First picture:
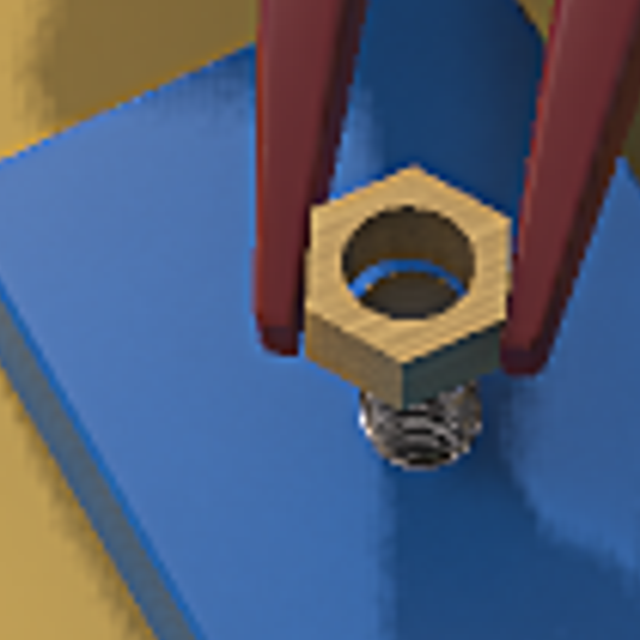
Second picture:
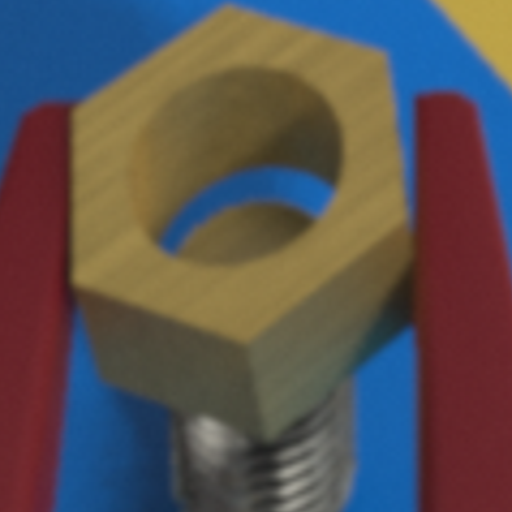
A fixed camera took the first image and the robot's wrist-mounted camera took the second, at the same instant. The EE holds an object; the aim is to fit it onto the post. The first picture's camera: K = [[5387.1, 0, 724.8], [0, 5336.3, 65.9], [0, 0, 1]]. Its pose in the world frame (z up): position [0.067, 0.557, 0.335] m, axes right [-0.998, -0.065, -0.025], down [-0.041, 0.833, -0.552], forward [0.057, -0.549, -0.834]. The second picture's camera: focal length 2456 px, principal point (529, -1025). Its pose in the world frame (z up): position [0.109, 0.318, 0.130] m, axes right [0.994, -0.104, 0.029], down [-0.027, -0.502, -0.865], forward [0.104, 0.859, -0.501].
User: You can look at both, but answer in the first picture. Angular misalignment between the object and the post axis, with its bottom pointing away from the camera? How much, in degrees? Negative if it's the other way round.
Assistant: 2
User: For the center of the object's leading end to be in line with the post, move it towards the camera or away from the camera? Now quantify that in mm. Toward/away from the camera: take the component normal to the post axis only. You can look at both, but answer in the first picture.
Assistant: 0 mm
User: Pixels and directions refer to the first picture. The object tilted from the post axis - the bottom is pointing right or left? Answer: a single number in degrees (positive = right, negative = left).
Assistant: -5
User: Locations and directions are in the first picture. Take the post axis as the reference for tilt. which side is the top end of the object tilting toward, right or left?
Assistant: right
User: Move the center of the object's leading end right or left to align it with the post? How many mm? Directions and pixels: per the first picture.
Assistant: 0 mm
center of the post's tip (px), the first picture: (407, 318)
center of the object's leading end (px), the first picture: (406, 315)
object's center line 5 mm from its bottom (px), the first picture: (408, 277)
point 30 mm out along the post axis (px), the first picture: (371, 68)
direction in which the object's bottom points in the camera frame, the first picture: [-0.07, 0.54, 0.84]
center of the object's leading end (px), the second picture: (257, 265)
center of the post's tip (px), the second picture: (257, 283)
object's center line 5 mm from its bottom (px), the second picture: (241, 190)
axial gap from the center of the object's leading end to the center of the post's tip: 1 mm
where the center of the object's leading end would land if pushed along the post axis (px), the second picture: (258, 277)
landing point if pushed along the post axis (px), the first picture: (407, 321)
